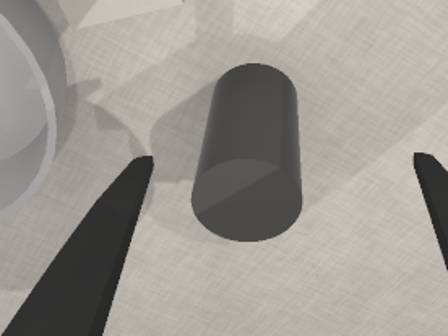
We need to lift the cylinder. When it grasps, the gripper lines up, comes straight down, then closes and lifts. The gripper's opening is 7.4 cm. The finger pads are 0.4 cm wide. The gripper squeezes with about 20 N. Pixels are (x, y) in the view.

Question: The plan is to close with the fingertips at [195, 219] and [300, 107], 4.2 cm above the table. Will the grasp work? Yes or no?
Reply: Yes
